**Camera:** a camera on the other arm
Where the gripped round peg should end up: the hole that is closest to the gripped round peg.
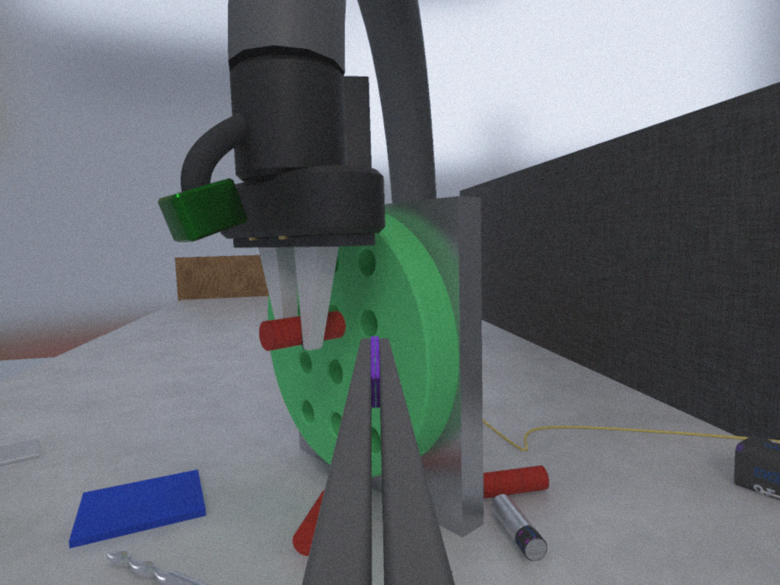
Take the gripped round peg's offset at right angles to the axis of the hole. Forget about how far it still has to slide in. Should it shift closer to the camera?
Yes
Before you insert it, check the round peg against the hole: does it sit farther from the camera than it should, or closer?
Farther
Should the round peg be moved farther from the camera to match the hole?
No
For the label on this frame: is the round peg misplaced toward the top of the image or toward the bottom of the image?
Top
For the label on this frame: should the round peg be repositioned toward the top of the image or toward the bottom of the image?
Bottom
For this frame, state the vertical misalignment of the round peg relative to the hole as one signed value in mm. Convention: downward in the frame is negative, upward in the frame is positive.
+2.3 mm
